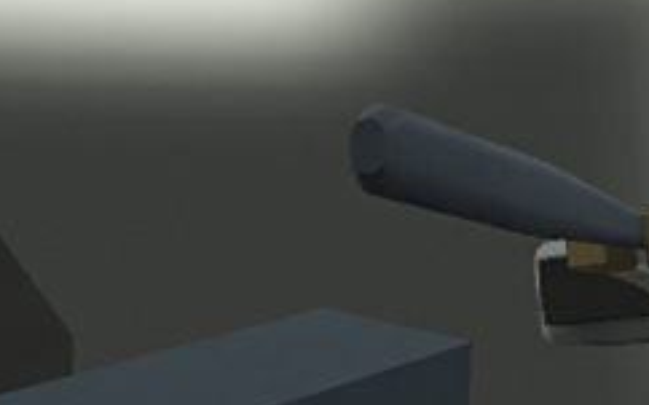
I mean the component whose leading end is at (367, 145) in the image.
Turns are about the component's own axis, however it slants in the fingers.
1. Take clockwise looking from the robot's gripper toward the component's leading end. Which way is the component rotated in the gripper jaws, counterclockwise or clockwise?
counterclockwise
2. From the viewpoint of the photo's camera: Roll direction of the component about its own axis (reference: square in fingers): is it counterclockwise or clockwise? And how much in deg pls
4° clockwise
